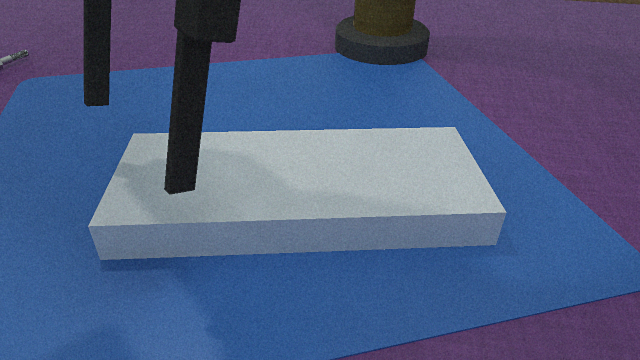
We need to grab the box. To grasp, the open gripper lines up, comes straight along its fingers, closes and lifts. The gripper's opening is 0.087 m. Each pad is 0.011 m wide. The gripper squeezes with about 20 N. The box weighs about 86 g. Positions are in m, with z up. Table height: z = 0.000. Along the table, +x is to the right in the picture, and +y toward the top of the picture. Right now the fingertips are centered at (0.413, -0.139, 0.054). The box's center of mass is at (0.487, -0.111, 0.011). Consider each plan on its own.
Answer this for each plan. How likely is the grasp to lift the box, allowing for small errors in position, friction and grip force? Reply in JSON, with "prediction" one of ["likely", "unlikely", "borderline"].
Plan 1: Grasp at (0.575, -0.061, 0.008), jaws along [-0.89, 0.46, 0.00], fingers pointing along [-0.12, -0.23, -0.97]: {"prediction": "unlikely"}
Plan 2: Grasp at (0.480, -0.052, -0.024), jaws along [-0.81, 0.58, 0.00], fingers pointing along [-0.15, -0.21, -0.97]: {"prediction": "unlikely"}
